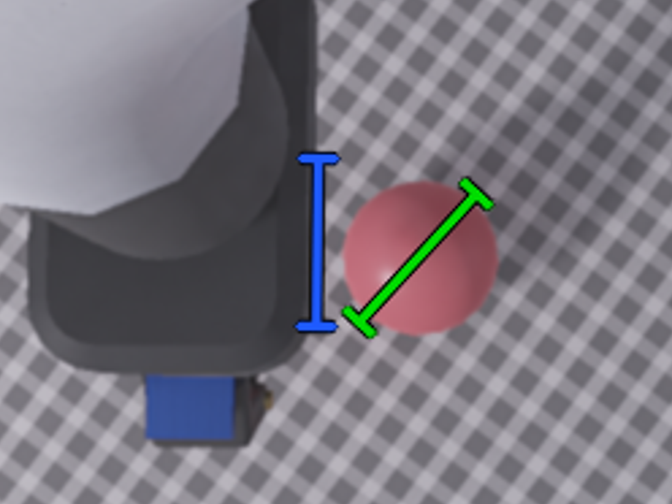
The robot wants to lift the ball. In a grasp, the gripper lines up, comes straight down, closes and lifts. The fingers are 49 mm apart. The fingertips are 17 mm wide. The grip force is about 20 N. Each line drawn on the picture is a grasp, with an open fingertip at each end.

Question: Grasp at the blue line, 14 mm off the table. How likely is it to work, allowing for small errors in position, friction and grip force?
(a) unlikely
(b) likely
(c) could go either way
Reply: a
